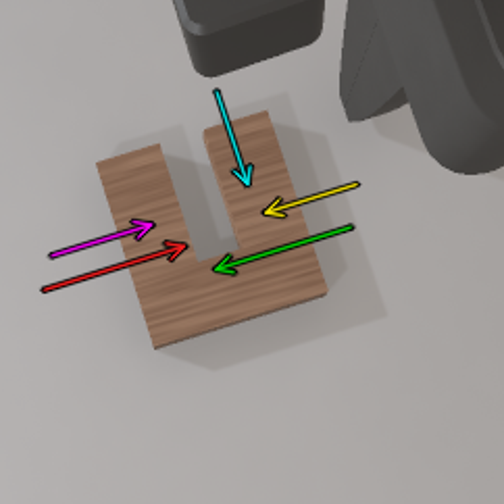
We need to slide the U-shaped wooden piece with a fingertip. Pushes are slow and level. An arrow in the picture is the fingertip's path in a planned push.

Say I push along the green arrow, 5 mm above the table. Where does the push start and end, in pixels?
From [351, 227] to [215, 269]

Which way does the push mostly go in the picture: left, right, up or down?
left

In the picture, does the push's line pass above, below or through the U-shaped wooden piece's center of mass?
Below it

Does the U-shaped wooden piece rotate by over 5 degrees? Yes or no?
Yes
